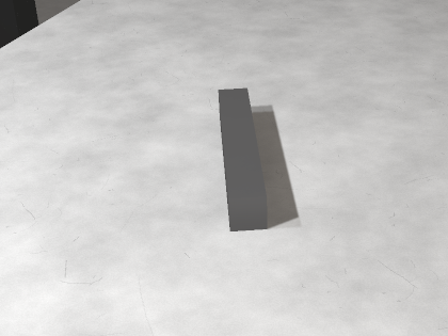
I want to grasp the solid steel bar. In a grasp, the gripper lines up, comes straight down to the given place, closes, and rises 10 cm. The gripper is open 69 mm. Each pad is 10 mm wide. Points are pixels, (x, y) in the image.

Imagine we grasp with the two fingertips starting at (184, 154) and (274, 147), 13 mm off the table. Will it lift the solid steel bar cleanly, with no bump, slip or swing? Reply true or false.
true
